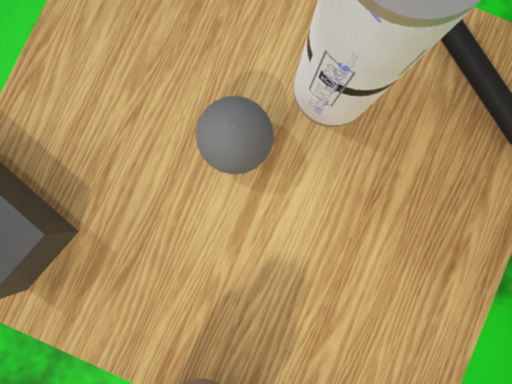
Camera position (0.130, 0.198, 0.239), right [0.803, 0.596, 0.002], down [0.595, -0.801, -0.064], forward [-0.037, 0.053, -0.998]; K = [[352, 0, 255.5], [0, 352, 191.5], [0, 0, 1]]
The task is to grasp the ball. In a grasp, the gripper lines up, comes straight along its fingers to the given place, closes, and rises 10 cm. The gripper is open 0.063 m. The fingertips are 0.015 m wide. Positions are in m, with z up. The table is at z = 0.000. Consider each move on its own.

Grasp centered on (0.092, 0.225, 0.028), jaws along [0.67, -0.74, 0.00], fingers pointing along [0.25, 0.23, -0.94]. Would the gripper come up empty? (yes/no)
no

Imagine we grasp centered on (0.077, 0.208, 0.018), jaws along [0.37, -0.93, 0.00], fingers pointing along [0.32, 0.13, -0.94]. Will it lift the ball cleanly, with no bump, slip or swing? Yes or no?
No

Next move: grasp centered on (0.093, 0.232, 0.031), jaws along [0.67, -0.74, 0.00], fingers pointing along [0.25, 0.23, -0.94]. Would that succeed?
Yes.

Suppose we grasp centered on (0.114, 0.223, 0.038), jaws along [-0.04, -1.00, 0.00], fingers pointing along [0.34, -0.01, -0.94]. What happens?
A finger catches its edge, and pushes it aside.

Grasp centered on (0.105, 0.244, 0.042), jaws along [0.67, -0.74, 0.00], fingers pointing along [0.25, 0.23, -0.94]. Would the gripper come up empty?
Yes

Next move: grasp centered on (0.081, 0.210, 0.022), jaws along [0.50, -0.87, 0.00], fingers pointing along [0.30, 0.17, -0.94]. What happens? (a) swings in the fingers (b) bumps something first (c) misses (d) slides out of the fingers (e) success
b

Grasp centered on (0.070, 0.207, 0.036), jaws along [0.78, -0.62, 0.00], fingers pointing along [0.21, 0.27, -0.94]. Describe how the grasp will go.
The fingers miss it, and close on air.

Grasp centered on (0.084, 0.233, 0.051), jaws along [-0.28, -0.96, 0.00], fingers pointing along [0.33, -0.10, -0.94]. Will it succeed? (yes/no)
no
